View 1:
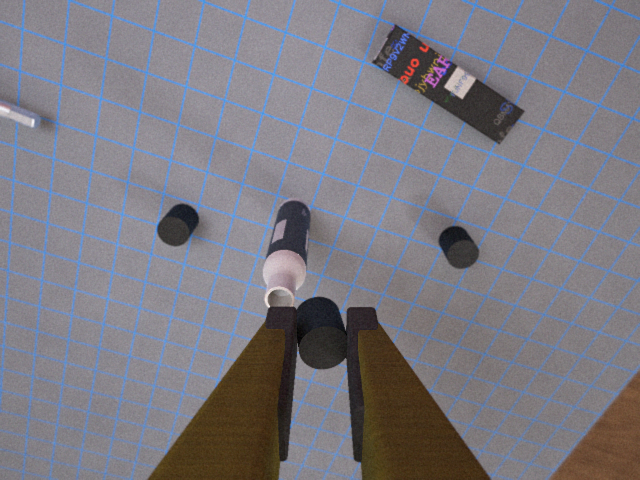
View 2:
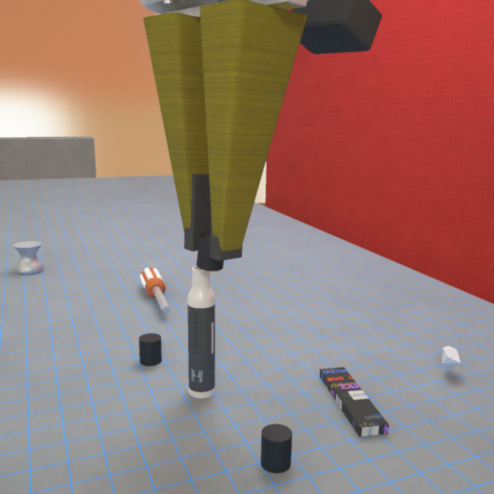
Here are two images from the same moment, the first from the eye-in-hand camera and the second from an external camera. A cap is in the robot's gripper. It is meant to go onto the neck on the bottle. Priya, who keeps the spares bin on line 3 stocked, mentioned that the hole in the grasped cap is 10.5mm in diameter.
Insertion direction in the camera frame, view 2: [-0.02, 0.97, 0.25]
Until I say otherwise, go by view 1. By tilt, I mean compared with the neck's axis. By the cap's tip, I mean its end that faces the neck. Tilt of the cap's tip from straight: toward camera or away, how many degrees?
Away, 3°
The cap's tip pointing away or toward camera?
away
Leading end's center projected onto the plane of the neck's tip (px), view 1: (317, 308)
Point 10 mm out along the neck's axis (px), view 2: (201, 251)
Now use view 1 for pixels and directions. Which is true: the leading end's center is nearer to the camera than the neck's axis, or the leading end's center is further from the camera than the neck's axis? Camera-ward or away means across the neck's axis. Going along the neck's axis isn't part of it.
Further
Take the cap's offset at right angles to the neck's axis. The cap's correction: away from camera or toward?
Toward the camera.
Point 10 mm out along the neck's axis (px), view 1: (276, 317)
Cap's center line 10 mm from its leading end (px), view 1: (321, 333)
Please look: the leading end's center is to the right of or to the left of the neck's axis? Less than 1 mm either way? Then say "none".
Right
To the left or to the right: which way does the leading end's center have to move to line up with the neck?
Left
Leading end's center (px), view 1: (317, 316)
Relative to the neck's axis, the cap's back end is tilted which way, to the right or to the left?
Right
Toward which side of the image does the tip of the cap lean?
Left
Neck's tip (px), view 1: (279, 300)
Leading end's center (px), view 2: (209, 266)
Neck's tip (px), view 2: (201, 267)
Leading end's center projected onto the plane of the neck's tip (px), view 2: (209, 274)
